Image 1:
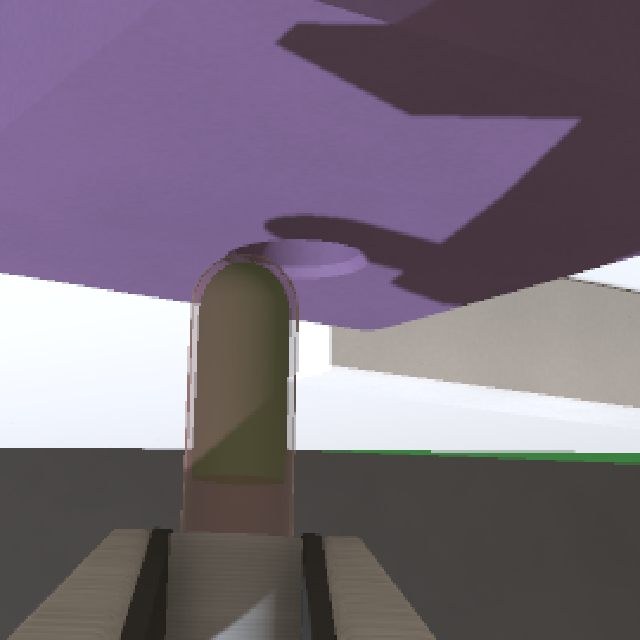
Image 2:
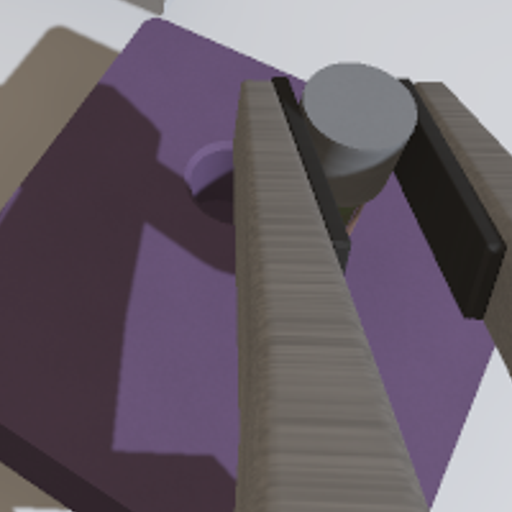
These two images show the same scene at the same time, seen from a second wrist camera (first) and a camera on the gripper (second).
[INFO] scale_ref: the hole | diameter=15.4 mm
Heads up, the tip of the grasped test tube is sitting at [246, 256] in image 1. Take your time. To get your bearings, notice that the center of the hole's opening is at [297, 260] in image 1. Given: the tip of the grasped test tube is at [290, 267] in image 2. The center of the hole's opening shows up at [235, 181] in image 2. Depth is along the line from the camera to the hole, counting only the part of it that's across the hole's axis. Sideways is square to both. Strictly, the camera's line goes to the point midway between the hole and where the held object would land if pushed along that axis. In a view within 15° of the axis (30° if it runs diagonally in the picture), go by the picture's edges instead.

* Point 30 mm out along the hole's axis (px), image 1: [293, 504]
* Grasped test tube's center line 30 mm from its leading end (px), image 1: [236, 535]
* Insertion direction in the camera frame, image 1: [0.03, -0.98, 0.18]
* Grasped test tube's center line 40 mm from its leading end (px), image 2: [352, 121]
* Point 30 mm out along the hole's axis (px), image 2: [263, 77]
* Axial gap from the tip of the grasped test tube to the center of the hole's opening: 5.0 mm
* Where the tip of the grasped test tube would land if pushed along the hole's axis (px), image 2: [285, 281]
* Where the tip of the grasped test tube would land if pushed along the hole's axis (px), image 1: [247, 211]
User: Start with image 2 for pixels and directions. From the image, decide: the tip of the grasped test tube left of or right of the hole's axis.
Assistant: Right
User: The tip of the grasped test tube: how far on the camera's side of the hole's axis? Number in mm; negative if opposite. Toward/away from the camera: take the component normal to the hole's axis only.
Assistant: 15.6
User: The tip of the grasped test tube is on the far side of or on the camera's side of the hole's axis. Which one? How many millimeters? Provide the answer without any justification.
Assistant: Camera's side, 15.6 mm
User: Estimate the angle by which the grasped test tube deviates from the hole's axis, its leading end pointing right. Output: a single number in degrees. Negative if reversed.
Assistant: -1
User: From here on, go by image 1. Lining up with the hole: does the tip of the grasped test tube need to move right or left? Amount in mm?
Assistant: Right, 5.8 mm
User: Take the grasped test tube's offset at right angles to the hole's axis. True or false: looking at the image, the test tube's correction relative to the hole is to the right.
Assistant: True
